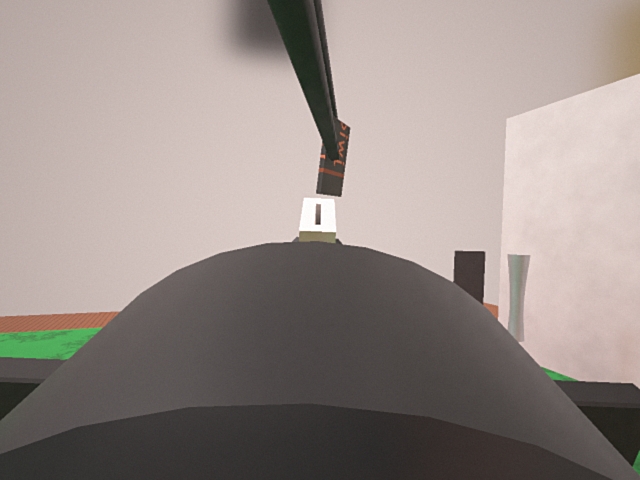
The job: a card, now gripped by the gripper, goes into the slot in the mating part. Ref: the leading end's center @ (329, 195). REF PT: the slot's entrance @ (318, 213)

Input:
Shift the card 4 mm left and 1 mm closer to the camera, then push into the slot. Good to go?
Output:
Not yet. Swing the card's rear end 4° left and 20° closer to the camera, pivoting on its leading end. Roll it 26° counterclockwise, as seen from its rear end. Then make that move, and push it straight in.

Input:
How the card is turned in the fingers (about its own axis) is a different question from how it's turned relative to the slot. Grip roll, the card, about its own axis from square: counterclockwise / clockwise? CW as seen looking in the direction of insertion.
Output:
clockwise

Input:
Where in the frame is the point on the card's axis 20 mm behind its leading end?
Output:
(335, 149)

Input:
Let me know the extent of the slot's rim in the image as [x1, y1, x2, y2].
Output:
[314, 203, 321, 224]

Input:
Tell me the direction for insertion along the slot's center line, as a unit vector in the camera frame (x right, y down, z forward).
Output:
[-0.04, 0.89, 0.46]

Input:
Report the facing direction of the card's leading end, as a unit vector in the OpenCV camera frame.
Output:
[-0.12, 0.98, 0.13]

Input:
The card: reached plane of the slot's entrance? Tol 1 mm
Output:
no

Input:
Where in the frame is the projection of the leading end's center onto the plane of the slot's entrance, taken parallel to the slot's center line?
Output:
(328, 212)

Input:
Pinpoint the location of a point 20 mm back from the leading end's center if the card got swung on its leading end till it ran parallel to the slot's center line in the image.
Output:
(332, 149)
